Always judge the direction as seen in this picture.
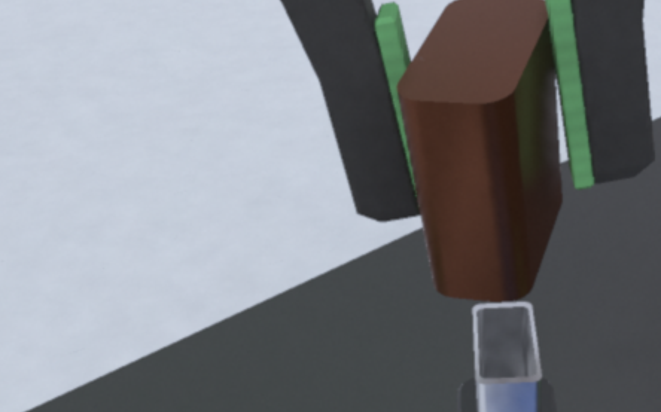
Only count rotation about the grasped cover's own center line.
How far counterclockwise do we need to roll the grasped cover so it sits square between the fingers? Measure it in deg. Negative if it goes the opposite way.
19
